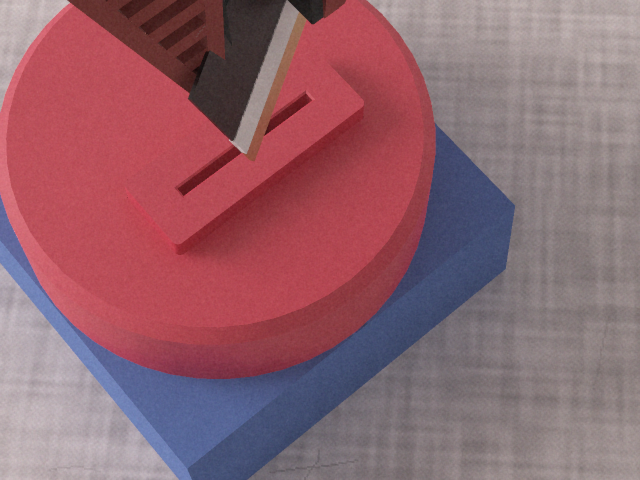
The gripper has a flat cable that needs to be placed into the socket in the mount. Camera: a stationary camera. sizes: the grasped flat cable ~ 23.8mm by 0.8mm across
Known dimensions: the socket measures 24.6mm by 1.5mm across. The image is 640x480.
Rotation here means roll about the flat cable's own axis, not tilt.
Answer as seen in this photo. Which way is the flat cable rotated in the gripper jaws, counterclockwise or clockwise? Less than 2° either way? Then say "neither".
counterclockwise
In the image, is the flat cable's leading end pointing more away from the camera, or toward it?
away
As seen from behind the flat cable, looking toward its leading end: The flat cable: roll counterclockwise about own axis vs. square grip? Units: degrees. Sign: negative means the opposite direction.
29
